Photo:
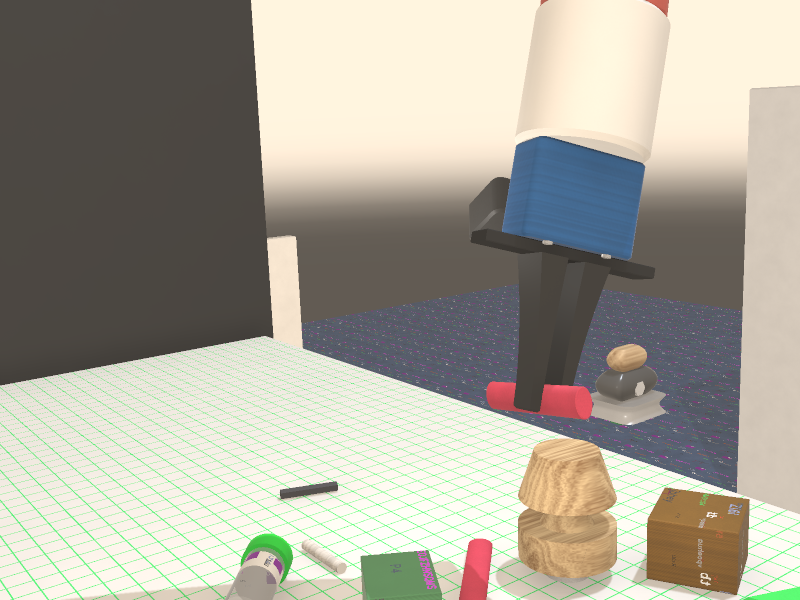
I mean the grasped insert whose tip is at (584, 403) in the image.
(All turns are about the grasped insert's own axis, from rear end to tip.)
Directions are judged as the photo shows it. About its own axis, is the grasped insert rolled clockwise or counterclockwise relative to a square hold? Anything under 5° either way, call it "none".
counterclockwise
